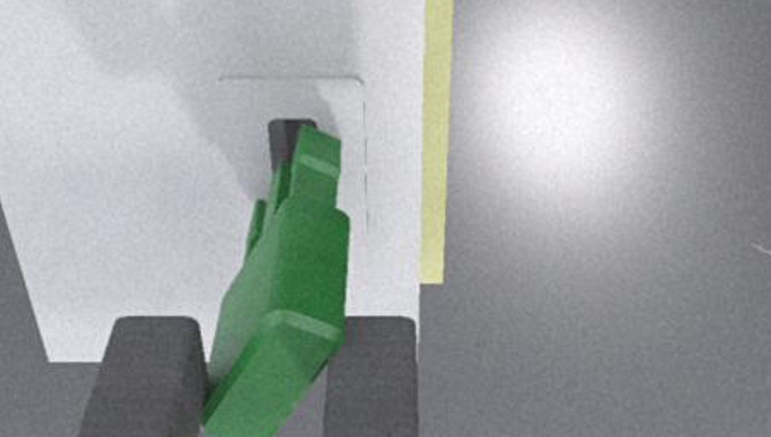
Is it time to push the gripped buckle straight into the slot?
Not yet. Roll the gripped buckle 29° anticlockwise, as seen from its back end. Then slide it straight in.
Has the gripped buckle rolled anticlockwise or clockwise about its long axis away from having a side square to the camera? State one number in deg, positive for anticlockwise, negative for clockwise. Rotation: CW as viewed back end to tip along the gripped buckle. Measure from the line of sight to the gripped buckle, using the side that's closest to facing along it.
-19
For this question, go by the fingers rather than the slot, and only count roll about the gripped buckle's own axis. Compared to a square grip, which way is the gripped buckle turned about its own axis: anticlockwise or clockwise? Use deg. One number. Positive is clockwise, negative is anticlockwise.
29
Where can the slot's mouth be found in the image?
x=296, y=175
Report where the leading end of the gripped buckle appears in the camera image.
x=296, y=174
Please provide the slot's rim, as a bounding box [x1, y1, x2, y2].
[266, 118, 323, 227]
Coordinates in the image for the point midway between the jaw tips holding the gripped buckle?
x=268, y=351
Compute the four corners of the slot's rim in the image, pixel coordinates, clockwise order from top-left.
x=266, y=118, x=317, y=118, x=323, y=227, x=277, y=227
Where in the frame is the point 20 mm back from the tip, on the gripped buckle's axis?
x=282, y=275
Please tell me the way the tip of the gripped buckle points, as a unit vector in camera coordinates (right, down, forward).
[0.00, -0.55, 0.84]
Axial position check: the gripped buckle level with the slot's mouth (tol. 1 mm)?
yes
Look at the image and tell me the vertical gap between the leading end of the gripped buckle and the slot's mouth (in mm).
0.1
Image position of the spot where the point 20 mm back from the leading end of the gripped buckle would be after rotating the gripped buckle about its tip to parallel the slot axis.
x=282, y=275
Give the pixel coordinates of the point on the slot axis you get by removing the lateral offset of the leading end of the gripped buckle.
x=296, y=175
